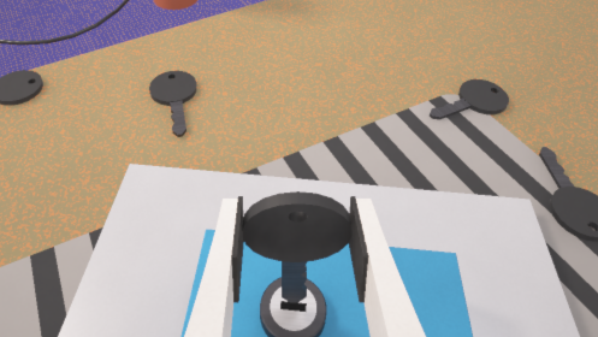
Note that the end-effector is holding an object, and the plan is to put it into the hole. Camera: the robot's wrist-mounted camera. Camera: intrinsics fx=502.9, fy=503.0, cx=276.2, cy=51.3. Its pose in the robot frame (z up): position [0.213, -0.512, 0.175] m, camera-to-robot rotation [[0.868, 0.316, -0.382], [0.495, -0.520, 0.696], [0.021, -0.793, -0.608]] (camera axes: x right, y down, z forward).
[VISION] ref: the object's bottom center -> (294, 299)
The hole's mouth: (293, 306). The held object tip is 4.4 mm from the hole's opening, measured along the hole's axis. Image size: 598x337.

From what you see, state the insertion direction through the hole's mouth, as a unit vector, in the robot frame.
[0.00, 0.00, -1.00]
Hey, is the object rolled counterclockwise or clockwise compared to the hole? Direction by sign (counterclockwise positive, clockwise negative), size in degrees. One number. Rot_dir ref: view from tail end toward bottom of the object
+5
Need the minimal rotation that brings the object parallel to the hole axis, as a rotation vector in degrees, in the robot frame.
[-3, 0, 0]
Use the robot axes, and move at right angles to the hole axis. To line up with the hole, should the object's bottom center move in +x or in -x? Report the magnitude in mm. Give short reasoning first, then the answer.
Move right ≈ 0.0 mm, along [0.92, 0.40, 0.00]
Move away from the camera ≈ 0.2 mm, along [-0.40, 0.92, 0.00]
x: 0.0 × 0.92 + 0.2 × -0.4 = -0.1 mm
Answer: 0.1 mm -x
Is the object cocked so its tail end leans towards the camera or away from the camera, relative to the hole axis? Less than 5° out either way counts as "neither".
neither
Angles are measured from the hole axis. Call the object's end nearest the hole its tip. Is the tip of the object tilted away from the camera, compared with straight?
Yes
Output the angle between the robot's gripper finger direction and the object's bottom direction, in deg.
72
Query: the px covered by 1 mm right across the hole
3.7
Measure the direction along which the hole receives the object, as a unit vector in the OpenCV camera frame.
[-0.02, 0.79, 0.61]
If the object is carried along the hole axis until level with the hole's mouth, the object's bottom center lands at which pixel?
(293, 307)
